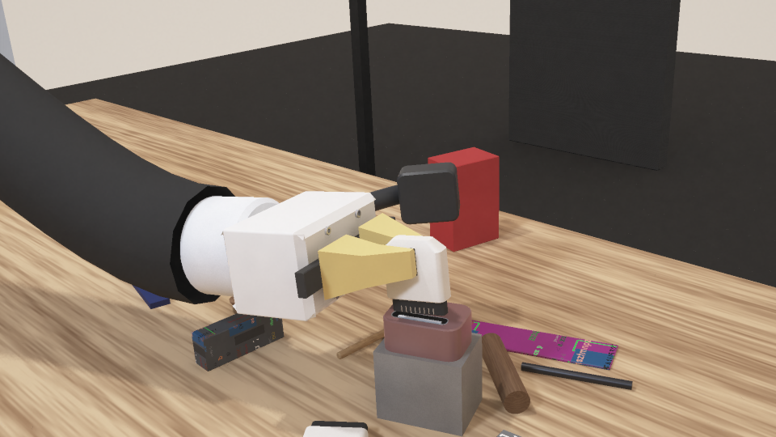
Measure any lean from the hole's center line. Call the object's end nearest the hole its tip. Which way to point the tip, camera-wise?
Away from the camera.

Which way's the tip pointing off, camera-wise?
Toward the camera.

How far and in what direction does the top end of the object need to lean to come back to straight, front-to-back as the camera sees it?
6° toward the camera

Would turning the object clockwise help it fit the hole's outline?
No.

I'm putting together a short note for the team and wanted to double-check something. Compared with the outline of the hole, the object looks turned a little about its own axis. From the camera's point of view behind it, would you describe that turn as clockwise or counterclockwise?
Clockwise

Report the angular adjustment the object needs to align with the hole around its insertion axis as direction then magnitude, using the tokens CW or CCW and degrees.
CCW 5

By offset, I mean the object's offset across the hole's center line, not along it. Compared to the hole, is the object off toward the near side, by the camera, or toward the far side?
Toward the near side, 7.5 mm.

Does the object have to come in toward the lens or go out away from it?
out

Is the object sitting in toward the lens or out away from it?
in

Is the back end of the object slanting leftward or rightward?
It slants leftward.

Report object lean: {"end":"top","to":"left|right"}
{"end":"top","to":"left"}

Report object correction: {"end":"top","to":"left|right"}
{"end":"top","to":"right"}
